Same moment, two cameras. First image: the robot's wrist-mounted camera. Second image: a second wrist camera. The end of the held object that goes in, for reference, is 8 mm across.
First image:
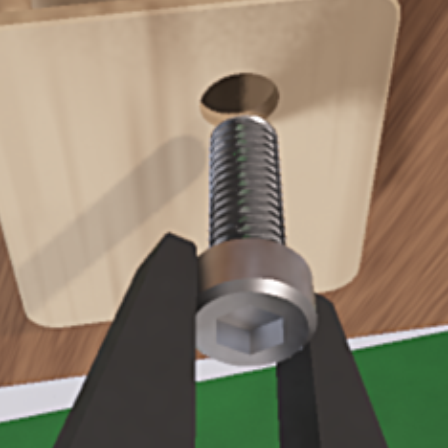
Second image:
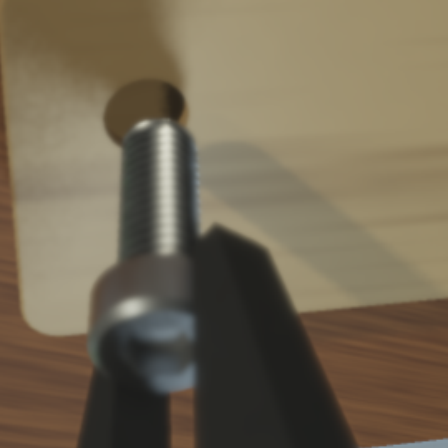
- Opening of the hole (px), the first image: [239, 101]
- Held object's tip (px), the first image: [243, 140]
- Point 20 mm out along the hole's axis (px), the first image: [271, 241]
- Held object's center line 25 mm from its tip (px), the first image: [249, 313]
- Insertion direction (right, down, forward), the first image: [-0.15, -0.72, 0.67]
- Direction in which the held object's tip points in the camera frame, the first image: [-0.01, -0.63, 0.78]
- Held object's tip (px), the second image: [159, 145]
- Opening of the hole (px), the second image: [146, 116]
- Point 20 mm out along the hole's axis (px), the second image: [175, 226]
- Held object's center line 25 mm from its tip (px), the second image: [159, 334]
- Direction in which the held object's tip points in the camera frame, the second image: [-0.01, -0.63, 0.78]
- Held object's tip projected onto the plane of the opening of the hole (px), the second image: [152, 119]
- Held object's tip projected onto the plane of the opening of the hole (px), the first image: [236, 106]
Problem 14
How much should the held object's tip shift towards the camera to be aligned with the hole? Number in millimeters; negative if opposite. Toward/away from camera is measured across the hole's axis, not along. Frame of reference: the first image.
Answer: 0.6
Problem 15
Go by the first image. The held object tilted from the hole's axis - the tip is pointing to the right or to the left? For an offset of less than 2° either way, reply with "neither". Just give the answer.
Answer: Right
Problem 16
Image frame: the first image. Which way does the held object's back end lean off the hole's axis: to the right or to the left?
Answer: Left
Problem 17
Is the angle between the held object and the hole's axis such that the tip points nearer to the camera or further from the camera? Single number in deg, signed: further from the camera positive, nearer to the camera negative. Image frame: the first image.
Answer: 9
